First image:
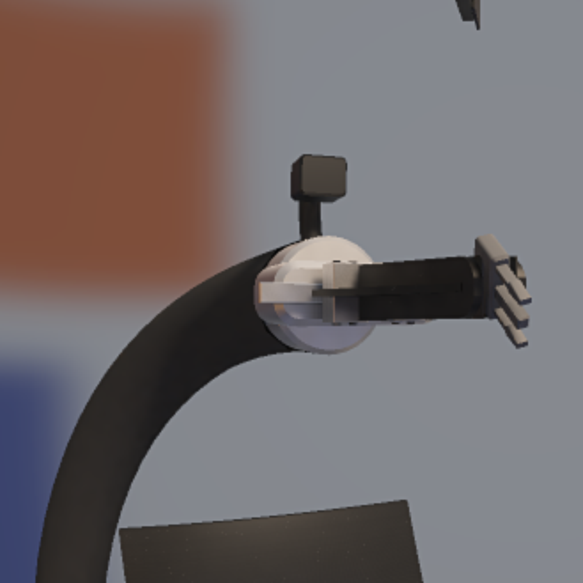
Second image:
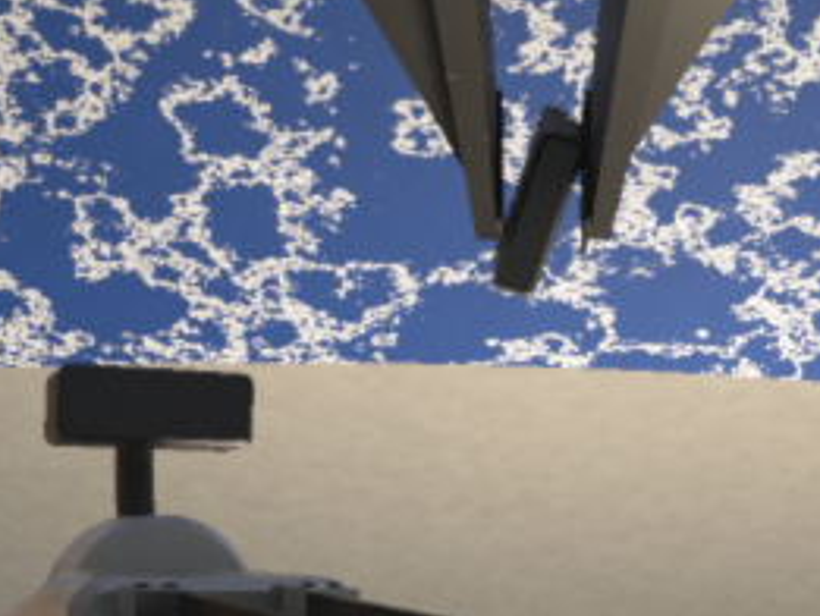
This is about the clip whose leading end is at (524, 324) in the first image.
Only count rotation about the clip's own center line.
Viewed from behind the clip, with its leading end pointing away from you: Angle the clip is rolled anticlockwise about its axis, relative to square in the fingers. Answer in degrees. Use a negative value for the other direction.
-18
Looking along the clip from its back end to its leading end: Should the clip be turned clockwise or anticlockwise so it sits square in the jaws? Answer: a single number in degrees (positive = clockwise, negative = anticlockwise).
-18
